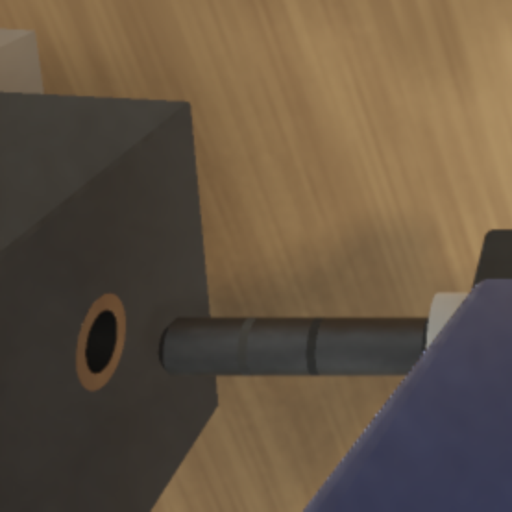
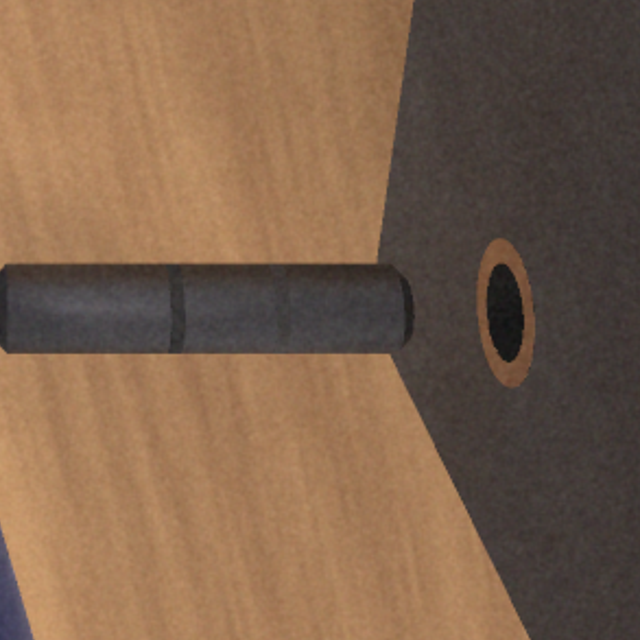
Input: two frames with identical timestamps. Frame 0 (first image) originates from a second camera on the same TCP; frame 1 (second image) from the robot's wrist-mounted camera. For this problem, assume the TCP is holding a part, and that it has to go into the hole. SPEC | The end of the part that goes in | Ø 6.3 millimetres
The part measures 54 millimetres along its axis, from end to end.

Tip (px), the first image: [167, 346]
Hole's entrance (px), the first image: [101, 341]
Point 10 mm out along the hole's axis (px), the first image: [190, 346]
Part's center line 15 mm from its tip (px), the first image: [301, 346]
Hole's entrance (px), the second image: [504, 312]
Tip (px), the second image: [405, 308]
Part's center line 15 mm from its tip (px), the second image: [199, 308]
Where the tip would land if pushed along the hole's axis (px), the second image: [505, 309]
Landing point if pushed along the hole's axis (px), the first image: [101, 342]

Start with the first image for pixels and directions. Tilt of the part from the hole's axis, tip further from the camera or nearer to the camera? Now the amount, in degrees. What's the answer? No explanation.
0°

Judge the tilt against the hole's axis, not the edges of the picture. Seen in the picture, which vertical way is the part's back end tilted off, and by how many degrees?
Up, 3°

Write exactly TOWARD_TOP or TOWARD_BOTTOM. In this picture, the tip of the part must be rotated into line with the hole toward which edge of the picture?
TOWARD_TOP

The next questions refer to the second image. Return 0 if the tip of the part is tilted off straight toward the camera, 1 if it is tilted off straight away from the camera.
0

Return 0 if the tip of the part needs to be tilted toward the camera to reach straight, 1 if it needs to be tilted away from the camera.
1
